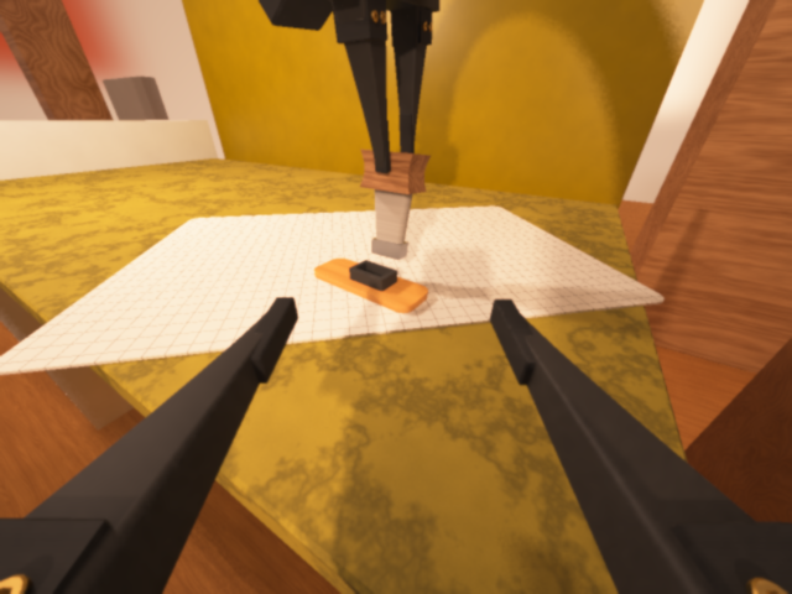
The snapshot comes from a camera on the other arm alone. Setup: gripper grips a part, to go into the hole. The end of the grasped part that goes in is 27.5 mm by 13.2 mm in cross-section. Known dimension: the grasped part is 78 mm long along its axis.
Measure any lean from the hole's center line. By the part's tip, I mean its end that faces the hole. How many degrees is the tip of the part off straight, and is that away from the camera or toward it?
6°, toward the camera

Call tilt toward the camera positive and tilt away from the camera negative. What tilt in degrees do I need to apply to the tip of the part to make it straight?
-6°

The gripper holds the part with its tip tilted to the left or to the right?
The tip is tilted to the left.

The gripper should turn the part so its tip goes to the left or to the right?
So the tip goes to the right.

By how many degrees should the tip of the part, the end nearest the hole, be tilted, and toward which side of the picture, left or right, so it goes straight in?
4° to the right

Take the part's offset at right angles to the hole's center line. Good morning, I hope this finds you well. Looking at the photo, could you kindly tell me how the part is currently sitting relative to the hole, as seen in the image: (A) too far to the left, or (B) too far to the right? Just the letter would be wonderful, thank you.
B
